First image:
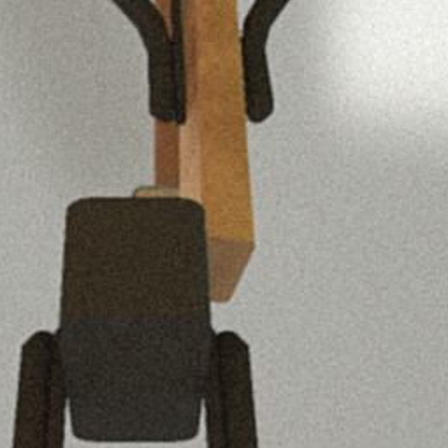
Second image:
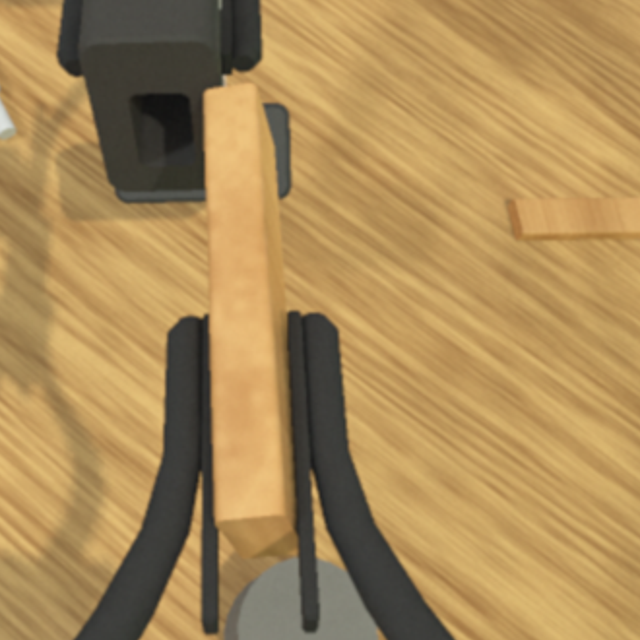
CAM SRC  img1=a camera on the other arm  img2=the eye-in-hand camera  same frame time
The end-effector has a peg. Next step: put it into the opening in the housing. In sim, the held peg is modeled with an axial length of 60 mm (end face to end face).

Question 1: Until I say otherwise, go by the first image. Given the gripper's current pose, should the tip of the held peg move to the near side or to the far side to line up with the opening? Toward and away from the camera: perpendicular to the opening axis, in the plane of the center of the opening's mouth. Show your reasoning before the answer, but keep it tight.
Tip at x=217, y=271, opening at x=140, y=265
Gap along the axis ≈ 0.3 mm
Pushed straight in, it lands at x=217, y=273
Its miss has a component of 10.8 px to the far side
Scale that way ≈ 3.85 px/mm
Offset = 10.8 / 3.85 = 2.8 mm
Final answer: near side
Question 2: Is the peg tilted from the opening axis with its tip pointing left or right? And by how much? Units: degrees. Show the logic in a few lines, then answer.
Tip at x=217, y=271
50 mm back along its center line: x=207, y=48
If it were straight, that would be at x=201, y=48
The difference has a component of 6.7 px right
At about 5.42 px/mm, that's 6.7 / 5.42 = 1.2 mm
Its tail end leans asin(1.2 / 50) = 1° that way, so its tip points left
Final answer: left, 1°
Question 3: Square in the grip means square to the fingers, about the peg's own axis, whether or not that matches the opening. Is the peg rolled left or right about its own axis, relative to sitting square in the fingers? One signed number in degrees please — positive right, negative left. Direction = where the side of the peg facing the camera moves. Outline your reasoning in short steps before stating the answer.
Across its tip, its midline runs from x=191, y=268 to x=242, y=274
Square in the fingers, that would run from x=190, y=271 to x=243, y=272
So it's rolled about 10° right
Final answer: 10
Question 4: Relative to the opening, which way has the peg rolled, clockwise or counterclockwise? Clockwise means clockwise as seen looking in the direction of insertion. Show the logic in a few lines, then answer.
Across its tip, its midline runs from x=191, y=268 to x=242, y=274
Matched to the opening, that would run from x=190, y=271 to x=243, y=272
So it's rolled about 10° counterclockwise
Final answer: counterclockwise
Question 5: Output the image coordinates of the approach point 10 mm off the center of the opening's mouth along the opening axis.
x=139, y=211
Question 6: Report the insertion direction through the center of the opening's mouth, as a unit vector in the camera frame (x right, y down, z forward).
[0.00, 0.77, -0.63]
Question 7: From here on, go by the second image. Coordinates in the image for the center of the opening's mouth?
x=163, y=131
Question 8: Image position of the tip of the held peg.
x=240, y=122
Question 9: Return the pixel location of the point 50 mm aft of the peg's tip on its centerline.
x=257, y=453
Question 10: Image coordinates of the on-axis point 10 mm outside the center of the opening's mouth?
x=161, y=186
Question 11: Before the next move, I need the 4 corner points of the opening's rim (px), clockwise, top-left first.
x=126, y=94, x=189, y=92, x=196, y=165, x=140, y=166
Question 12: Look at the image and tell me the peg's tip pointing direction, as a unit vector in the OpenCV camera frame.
[-0.04, -0.82, 0.57]
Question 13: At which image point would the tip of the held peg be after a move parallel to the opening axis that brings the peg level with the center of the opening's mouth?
x=240, y=120
